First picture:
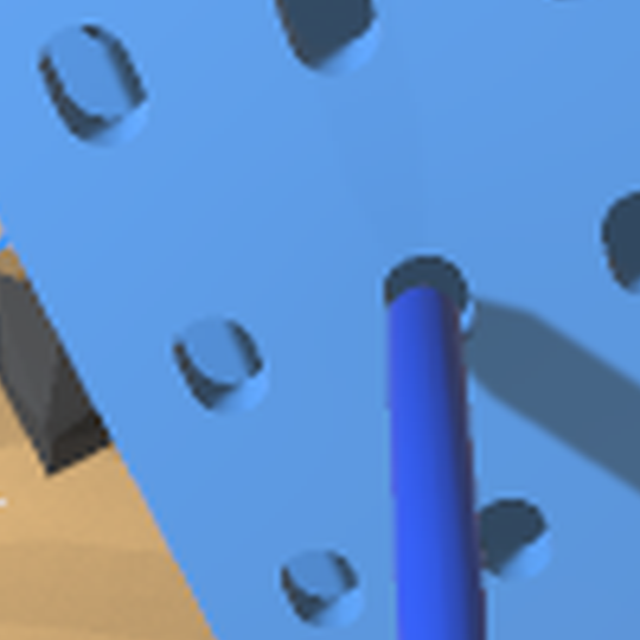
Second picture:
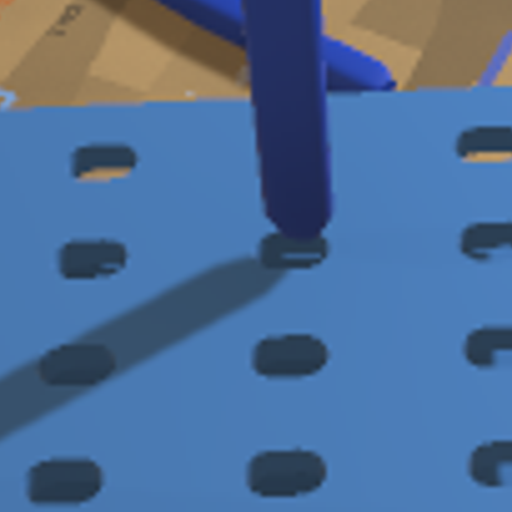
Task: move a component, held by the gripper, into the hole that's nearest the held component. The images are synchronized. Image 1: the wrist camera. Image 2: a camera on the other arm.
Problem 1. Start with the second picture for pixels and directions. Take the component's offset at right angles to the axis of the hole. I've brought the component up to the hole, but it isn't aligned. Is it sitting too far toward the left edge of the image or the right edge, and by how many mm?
The right edge, 1.7 mm

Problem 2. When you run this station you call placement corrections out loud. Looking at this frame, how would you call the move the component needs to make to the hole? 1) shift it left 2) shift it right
1

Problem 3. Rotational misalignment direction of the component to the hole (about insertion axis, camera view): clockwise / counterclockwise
clockwise

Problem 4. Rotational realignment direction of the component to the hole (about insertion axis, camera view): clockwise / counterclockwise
counterclockwise

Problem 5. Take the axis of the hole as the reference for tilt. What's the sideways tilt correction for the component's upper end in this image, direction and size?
Left, 3°

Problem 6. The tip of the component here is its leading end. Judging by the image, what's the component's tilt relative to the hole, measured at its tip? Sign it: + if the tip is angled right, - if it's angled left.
-3°
